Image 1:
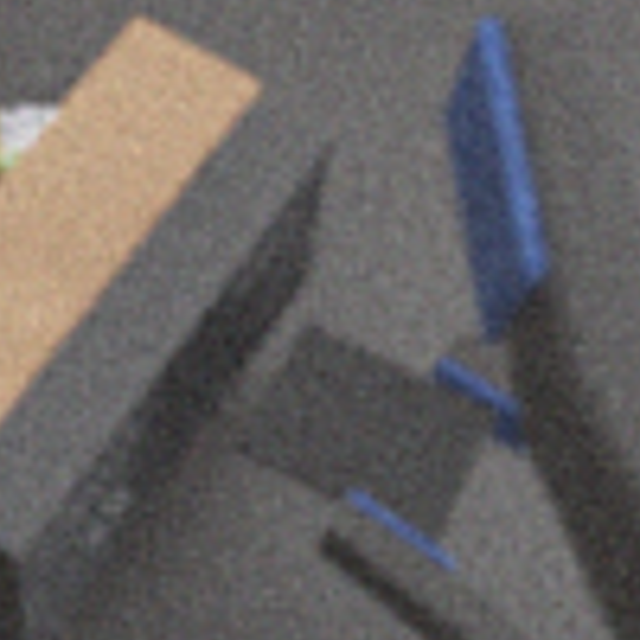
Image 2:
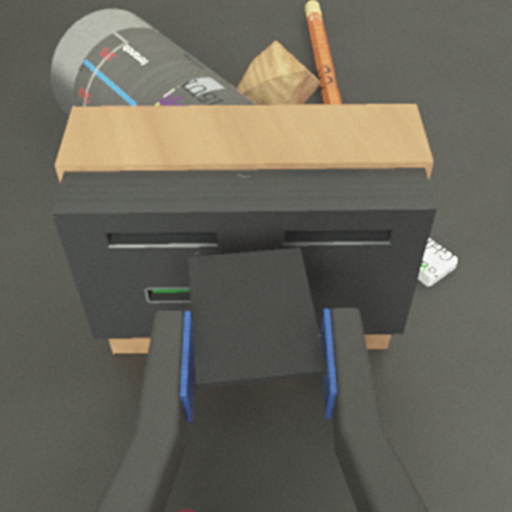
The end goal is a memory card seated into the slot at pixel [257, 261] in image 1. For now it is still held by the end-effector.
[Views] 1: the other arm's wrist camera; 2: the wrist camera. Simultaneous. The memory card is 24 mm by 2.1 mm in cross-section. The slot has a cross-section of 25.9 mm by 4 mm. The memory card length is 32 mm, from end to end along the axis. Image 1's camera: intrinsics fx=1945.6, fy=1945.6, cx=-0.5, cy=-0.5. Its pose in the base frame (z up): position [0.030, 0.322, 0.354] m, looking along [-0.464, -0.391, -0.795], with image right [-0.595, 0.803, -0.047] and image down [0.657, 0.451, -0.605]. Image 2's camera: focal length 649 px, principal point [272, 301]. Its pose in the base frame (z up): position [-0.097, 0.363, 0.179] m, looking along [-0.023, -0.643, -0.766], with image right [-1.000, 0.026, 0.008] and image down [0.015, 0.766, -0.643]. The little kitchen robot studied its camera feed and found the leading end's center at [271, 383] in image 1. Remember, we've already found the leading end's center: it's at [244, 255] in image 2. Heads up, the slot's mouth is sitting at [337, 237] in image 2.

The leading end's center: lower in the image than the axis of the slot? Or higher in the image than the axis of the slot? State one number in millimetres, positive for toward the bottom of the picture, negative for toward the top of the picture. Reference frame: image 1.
15.5
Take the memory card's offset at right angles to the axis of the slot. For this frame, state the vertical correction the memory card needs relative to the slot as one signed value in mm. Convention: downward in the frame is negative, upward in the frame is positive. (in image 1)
+15.5 mm
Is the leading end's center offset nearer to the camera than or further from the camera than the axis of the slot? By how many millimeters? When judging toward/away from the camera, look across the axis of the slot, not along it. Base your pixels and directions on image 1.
19.0 mm nearer
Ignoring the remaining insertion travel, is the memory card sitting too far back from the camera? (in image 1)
No.
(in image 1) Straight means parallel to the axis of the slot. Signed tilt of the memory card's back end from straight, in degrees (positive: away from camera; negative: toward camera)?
+2°
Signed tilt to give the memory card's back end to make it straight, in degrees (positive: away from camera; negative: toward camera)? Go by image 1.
-2°
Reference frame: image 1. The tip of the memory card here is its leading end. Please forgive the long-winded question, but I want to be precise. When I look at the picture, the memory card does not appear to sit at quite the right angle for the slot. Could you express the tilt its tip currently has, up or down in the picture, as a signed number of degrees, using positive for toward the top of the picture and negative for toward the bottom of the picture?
-5°
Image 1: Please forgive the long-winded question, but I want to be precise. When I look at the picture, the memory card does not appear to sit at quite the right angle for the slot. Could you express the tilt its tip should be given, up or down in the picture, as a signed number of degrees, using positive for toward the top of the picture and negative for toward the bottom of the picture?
+5°
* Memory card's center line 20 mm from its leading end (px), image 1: [392, 443]
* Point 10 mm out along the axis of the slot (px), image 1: [309, 292]
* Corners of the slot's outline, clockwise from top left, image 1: [299, 200], [297, 212], [214, 324], [215, 313]
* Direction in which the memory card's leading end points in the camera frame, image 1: [-0.86, -0.38, 0.34]
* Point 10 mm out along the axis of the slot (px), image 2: [341, 267]
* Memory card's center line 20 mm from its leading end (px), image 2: [254, 328]
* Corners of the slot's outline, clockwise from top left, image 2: [284, 232], [391, 230], [389, 242], [283, 244]
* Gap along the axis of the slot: 15.6 mm
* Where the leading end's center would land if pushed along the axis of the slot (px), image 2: [244, 206]
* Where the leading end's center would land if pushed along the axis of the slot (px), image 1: [185, 331]
